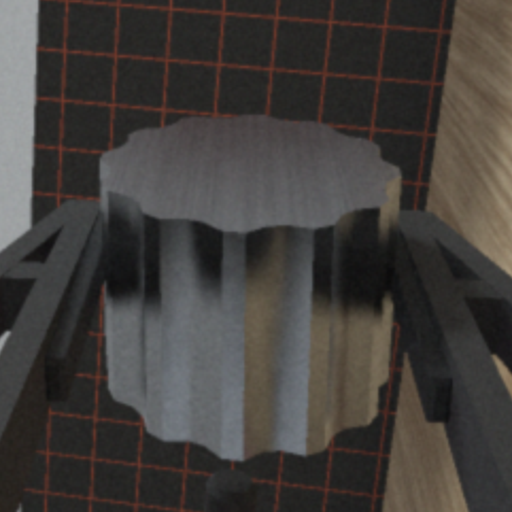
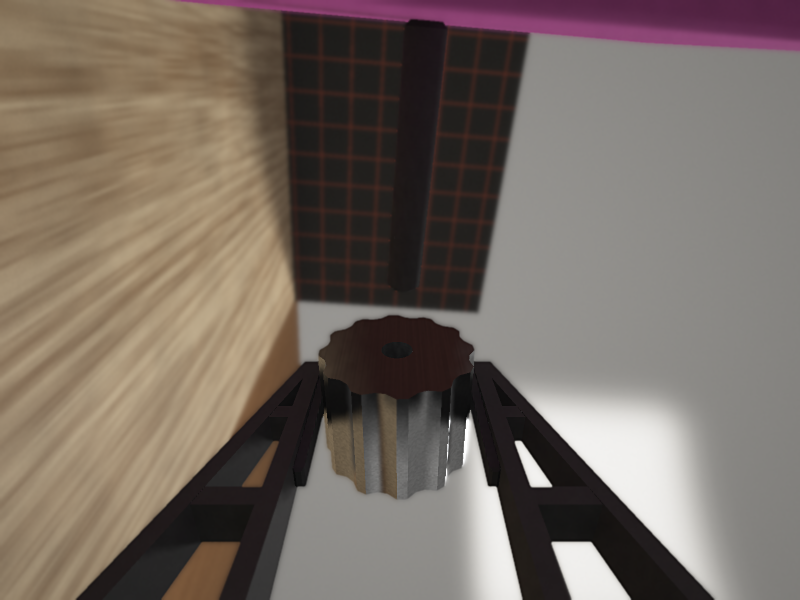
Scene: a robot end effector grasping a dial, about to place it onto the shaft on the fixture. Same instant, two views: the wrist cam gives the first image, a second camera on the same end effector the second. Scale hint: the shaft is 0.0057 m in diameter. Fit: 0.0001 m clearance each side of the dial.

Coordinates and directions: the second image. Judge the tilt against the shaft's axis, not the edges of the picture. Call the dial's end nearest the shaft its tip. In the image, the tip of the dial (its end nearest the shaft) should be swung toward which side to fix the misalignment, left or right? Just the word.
right
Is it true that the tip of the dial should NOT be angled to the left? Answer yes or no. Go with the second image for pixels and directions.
yes
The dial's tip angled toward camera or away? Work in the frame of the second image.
away
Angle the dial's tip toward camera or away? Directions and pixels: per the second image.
toward
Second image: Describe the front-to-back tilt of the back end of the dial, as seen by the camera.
Leaning toward the camera
